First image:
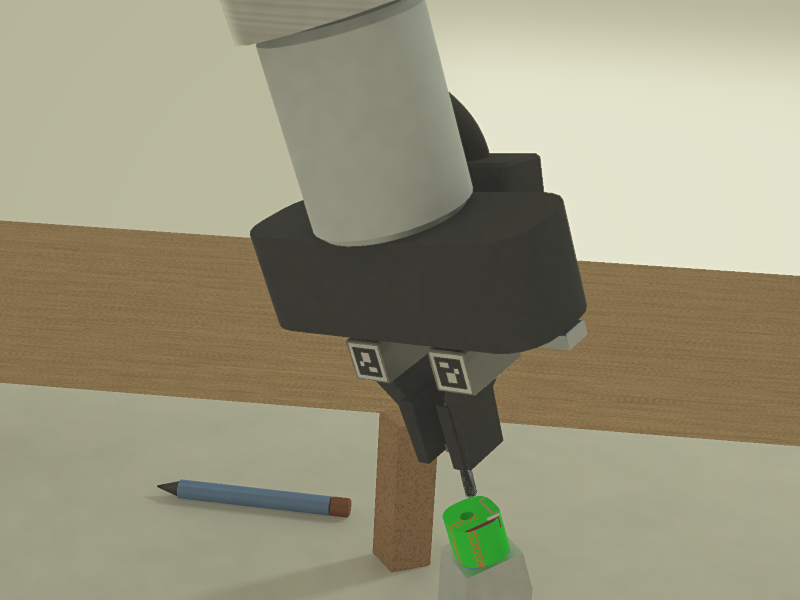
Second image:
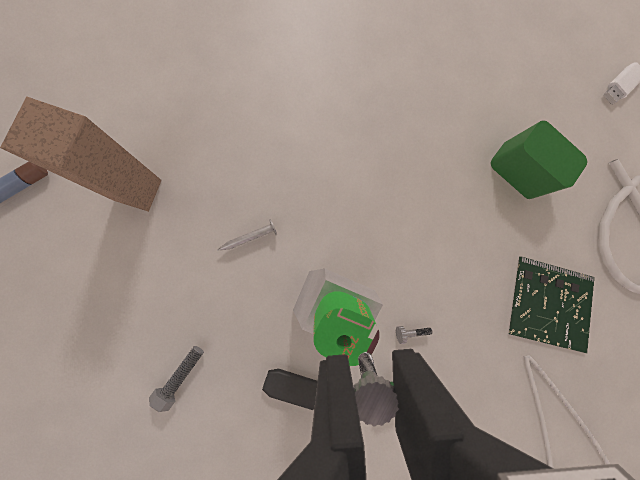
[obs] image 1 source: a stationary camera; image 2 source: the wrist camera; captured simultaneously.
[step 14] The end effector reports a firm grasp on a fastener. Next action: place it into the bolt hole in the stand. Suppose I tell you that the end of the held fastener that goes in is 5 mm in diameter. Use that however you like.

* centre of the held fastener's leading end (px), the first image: (471, 494)
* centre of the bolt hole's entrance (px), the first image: (466, 515)
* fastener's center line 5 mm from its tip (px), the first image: (468, 483)
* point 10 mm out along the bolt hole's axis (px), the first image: (460, 494)
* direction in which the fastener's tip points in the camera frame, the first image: [0.23, 0.94, 0.26]
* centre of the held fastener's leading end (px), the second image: (365, 359)
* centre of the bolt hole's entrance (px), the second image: (344, 342)
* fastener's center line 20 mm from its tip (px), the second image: (373, 394)
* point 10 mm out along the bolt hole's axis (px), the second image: (346, 357)
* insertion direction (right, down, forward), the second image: [-0.01, -0.18, 0.98]
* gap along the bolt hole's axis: 11 mm
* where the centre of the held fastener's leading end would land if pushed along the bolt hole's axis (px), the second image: (360, 341)
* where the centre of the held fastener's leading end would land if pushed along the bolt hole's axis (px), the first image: (478, 518)
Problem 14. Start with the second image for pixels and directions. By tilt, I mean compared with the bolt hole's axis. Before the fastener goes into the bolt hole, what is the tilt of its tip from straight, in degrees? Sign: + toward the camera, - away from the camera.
-6.5°
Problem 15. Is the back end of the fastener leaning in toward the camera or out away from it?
toward
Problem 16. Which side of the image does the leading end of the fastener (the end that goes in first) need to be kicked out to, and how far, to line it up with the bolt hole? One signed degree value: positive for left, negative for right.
2.0°
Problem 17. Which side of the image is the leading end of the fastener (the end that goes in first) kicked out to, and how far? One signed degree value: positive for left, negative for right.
-2.0°
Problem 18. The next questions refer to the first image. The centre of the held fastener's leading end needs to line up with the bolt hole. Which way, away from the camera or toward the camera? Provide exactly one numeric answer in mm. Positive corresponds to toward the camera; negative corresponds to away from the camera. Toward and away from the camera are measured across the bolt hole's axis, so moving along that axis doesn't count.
-5
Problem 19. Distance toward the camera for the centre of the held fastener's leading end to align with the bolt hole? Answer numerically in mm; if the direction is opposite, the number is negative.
-5
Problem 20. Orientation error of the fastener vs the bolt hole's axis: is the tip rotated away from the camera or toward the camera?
toward
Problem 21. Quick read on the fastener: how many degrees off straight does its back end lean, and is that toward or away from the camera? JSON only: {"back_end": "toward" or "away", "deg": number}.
{"back_end": "away", "deg": 6.4}
